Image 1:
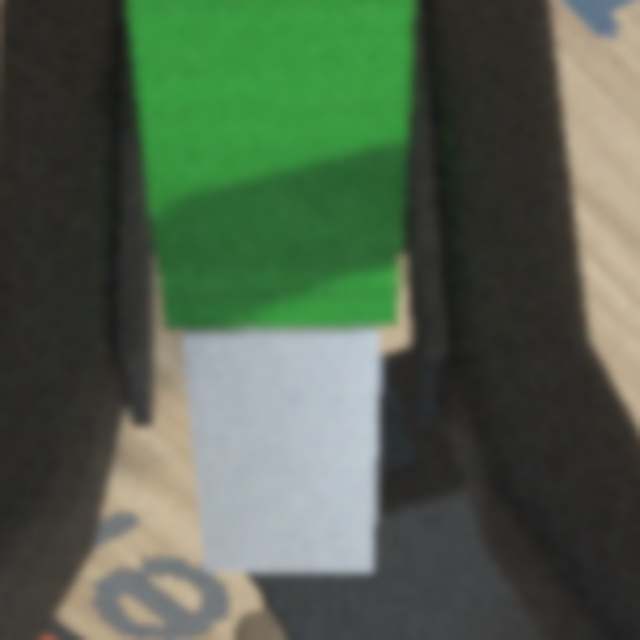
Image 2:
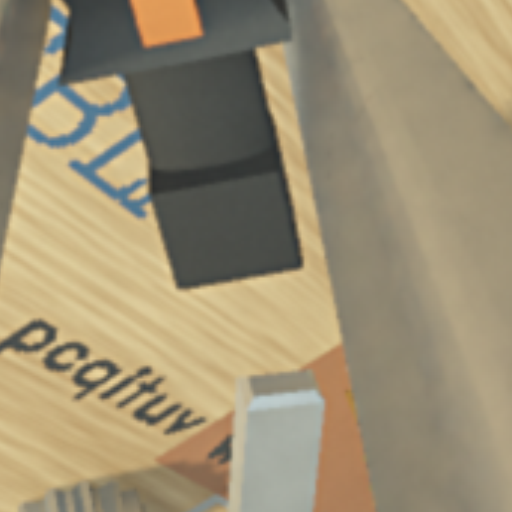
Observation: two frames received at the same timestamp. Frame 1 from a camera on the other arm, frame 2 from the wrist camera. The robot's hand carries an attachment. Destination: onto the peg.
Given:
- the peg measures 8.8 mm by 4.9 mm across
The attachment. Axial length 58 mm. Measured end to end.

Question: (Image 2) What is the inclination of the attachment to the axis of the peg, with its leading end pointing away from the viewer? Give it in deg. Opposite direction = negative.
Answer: 5

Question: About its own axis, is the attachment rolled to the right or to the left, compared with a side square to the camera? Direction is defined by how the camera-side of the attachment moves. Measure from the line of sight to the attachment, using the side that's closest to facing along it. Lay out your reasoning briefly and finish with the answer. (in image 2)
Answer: Across its leading end, its midline runs from [175, 260] to [299, 237]
Square to the camera, that would run from [175, 264] to [298, 233]
So it's rolled about 6° to the left
=> left

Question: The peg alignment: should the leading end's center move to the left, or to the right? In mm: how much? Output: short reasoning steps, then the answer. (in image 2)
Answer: Leading end at [237, 248], peg at [280, 383]
Gap along the axis ≈ 9.9 mm
Pushed straight on, it lands at [233, 316]
Its miss has a component of 52.6 px to the left
Scale that way ≈ 8.7 px/mm
Offset = 52.6 / 8.7 = 6.0 mm
=> right, 6.0 mm

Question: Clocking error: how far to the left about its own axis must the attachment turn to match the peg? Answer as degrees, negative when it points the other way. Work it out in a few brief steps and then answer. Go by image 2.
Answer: Across its leading end, its midline runs from [175, 260] to [299, 237]
Matched to the peg, that would run from [176, 267] to [297, 230]
So it's rolled about 10° to the left
=> -10

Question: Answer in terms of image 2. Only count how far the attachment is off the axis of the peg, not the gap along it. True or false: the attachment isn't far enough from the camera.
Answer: False

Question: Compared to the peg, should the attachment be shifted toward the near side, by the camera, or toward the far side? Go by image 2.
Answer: Toward the near side, 9.7 mm.

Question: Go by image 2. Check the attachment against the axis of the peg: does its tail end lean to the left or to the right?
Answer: left
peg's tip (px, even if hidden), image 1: [287, 538]
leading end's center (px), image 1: [332, 445]
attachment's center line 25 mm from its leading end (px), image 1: [425, 623]
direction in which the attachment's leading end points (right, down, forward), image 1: [-0.34, -0.62, -0.71]
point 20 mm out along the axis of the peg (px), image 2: [293, 236]
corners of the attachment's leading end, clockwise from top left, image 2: [174, 228], [294, 206], [305, 270], [176, 294]
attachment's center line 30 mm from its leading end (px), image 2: [181, 33]
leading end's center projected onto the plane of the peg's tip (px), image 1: [332, 359]

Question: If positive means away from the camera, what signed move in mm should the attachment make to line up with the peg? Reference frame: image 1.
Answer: -11.2 mm

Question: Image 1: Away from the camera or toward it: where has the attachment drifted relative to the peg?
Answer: Away from it
